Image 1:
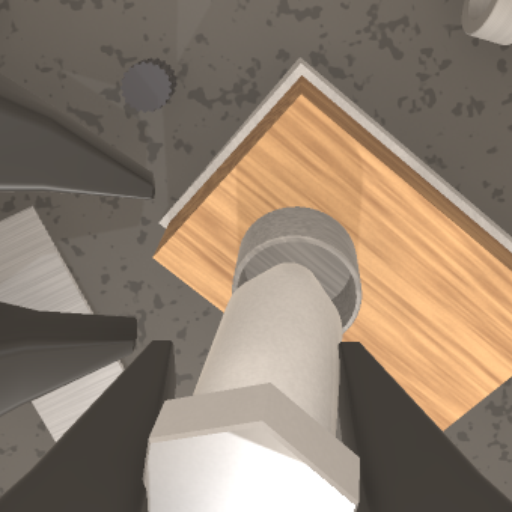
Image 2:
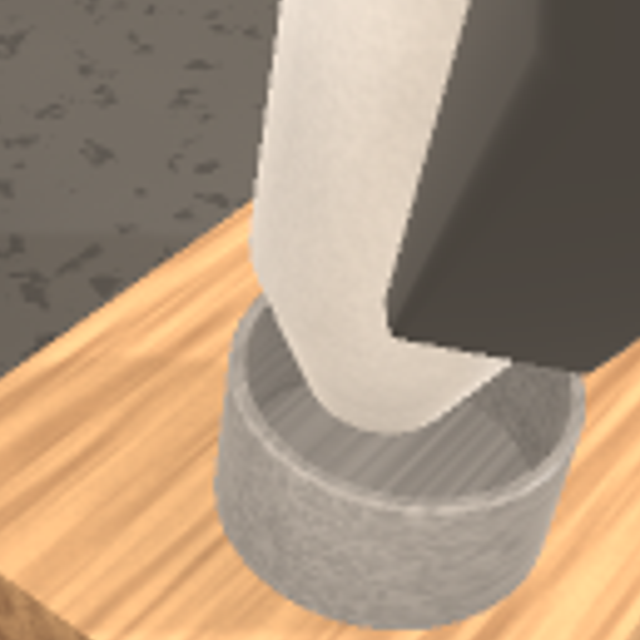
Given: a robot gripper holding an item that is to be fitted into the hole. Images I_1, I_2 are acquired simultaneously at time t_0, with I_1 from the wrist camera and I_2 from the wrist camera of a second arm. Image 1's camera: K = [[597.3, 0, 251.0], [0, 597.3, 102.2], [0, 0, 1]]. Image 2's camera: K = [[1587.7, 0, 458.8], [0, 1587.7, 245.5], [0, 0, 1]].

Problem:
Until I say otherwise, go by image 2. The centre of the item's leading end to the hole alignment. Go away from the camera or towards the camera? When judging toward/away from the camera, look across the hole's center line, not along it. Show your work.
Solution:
Image 2: tip at (381, 372), hole at (410, 370)
Image 1: tip at (291, 286), hole at (296, 295)
Let g be the gap along the axis, d the offset away from image 2's camera, and s the offset to the right in image 2
s ≈ -2.5 mm
In image 2 it looks -0.7 mm out along the axis: 0.72 g + 0.7 d + 0.01 s = -0.7
In image 1 it looks -1.2 mm across the axis (right is positive): 0.97 d - 0.23 s = -1.2
Solving: g = 0.8 mm, d = -1.8 mm
=> away
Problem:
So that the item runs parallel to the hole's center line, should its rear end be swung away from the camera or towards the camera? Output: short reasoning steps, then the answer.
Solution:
If it were straight, the item would be seen about 46° from end-on
It's seen about 40° from end-on
Its rear end leans 46 - 40 = 6° towards the camera, so its tip points away from the camera
=> away
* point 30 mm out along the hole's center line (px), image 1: (294, 383)
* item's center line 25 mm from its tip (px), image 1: (276, 355)
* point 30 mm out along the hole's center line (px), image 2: (472, 96)
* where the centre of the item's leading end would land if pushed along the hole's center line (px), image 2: (379, 379)
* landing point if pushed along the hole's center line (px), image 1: (291, 284)
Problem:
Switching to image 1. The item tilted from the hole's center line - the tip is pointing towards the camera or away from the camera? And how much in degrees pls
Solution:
0 degrees
